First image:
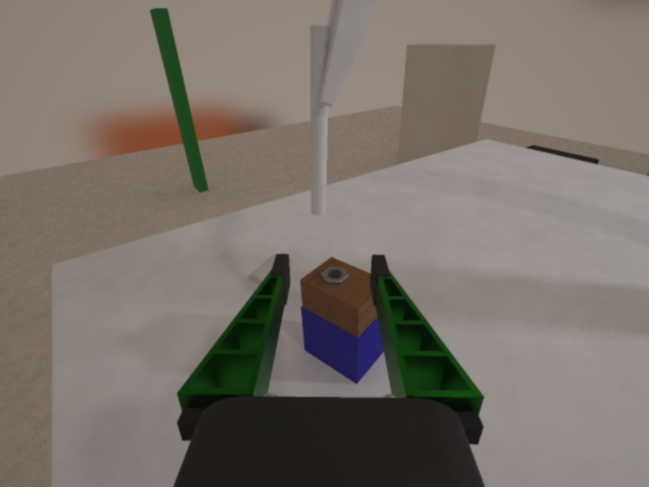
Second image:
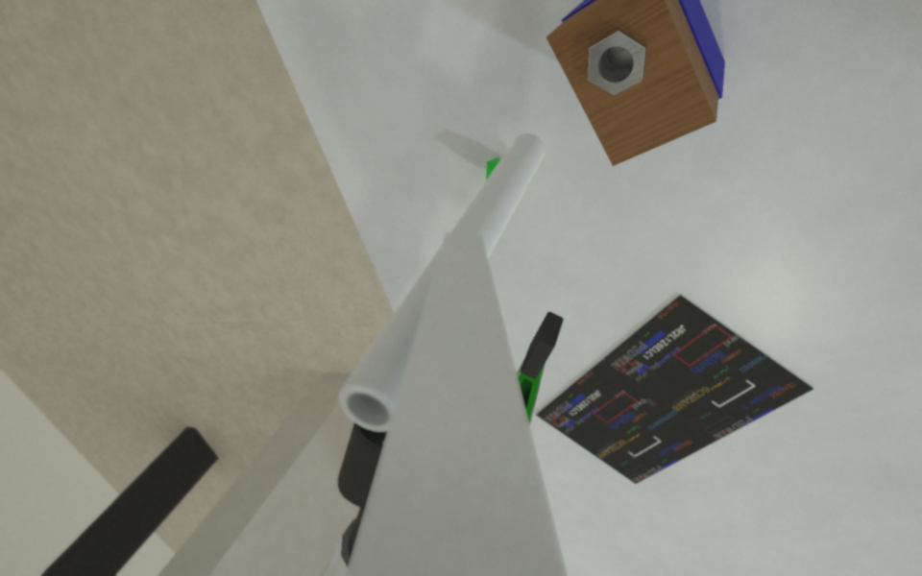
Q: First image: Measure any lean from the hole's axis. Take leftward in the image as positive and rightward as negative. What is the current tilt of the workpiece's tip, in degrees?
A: 3°

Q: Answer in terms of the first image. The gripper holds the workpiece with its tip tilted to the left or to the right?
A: The tip is tilted to the left.

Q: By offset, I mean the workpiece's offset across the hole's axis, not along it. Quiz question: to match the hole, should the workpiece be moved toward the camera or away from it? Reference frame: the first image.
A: Away from it

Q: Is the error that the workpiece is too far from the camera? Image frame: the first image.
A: No

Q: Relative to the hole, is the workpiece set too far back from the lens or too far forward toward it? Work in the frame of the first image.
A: Too far forward toward the lens, 13.8 mm.

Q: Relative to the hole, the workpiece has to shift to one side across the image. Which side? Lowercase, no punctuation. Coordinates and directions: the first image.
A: right

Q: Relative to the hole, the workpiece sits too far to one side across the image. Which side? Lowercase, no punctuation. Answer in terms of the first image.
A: left

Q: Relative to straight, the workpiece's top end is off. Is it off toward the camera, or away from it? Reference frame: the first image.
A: away

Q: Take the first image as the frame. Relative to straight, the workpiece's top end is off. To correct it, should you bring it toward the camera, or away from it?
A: toward

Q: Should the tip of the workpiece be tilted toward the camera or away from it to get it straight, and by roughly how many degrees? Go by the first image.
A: Away from the camera, 2°
